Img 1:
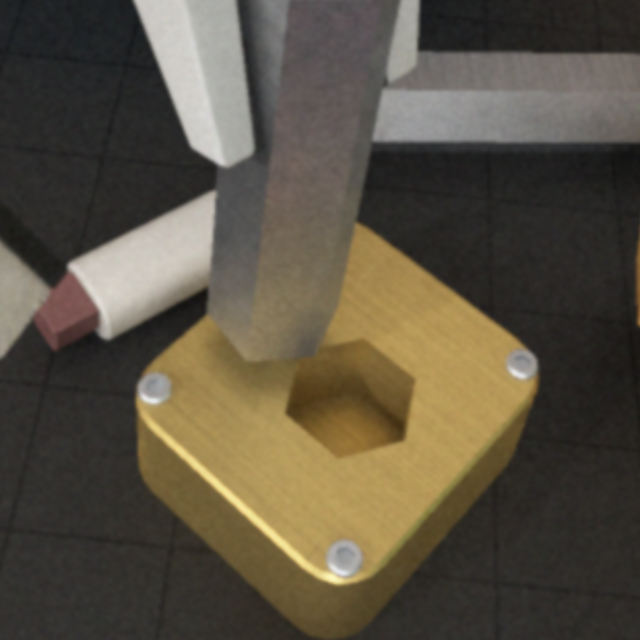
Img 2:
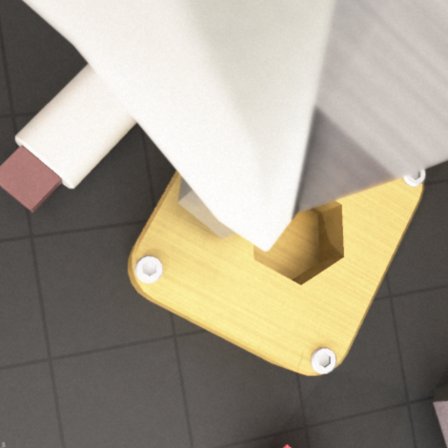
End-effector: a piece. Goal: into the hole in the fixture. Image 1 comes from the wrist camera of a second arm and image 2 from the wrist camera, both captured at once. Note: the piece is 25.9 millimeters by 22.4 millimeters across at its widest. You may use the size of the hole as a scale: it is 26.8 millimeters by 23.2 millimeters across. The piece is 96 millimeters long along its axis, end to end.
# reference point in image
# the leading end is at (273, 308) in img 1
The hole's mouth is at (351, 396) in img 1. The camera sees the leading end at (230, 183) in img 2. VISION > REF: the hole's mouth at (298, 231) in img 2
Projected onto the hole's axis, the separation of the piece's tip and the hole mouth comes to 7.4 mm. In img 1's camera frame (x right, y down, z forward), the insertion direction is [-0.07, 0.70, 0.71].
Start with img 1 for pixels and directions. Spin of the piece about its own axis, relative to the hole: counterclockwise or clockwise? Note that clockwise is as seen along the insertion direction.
Clockwise
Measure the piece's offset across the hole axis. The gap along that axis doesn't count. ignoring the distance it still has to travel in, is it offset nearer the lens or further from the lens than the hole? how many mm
further from the lens, 12.3 mm
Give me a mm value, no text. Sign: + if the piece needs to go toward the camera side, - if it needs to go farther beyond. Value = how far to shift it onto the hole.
12.3
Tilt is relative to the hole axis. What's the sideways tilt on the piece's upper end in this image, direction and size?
Right, 2°
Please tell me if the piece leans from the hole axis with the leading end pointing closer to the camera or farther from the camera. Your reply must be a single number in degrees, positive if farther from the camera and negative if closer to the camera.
+1
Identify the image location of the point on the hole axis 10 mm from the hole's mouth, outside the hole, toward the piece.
(356, 368)
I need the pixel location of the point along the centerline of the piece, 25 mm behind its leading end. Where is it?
(284, 232)
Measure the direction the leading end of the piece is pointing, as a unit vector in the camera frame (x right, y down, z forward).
[-0.10, 0.68, 0.73]
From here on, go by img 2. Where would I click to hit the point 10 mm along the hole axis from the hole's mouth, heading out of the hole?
(310, 227)
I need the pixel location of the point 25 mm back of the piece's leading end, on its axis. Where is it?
(255, 166)
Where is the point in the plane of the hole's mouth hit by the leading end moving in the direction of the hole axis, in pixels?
(224, 188)
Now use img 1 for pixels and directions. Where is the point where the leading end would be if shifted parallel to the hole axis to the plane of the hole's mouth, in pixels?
(271, 329)
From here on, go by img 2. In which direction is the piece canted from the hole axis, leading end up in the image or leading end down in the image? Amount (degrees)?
1° up
